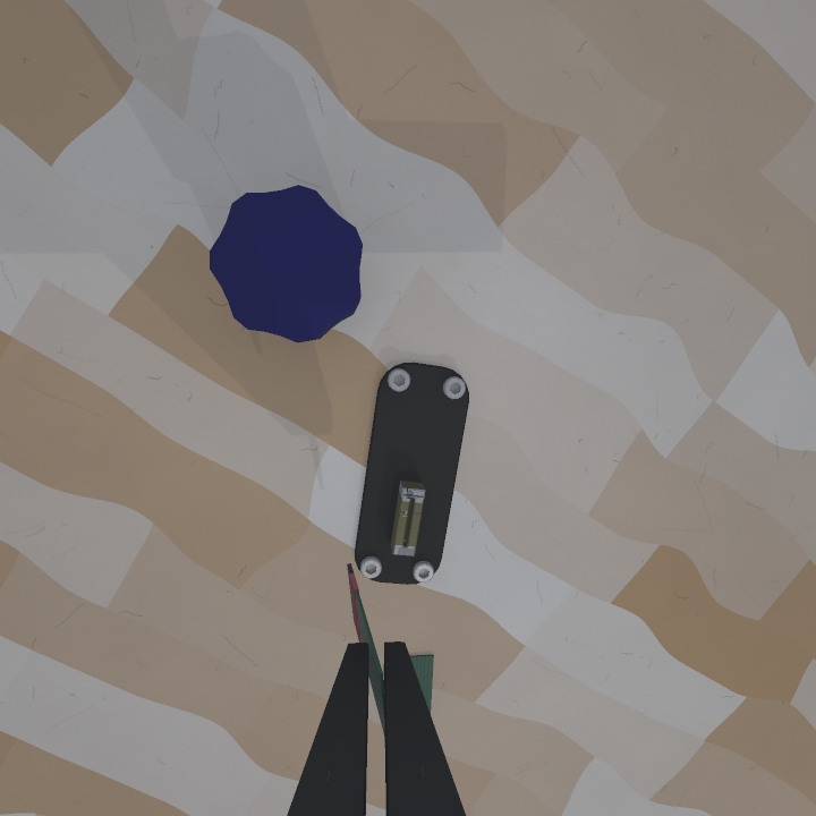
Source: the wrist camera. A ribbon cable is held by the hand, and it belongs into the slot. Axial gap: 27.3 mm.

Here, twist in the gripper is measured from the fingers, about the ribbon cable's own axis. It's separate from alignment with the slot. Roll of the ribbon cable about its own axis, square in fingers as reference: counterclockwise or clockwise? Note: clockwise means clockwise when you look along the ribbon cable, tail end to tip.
counterclockwise

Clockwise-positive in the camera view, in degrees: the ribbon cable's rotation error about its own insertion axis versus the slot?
-14°

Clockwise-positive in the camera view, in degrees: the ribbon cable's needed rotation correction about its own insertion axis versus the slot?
14°

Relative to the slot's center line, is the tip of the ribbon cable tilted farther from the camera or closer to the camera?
closer

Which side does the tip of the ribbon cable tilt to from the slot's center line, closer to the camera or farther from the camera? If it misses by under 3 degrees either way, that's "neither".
closer

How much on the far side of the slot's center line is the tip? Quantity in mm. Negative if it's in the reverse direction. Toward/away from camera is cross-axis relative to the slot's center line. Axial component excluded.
+2

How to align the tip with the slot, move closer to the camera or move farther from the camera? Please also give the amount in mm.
closer, 2 mm

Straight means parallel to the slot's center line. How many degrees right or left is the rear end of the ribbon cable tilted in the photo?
9° right.

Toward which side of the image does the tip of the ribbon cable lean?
Left
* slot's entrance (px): (408, 523)
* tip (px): (352, 592)
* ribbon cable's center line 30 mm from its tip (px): (381, 697)
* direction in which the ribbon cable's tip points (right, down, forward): [-0.27, -0.22, 0.94]
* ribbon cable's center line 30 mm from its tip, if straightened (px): (352, 693)
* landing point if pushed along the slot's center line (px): (352, 539)
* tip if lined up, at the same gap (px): (423, 571)
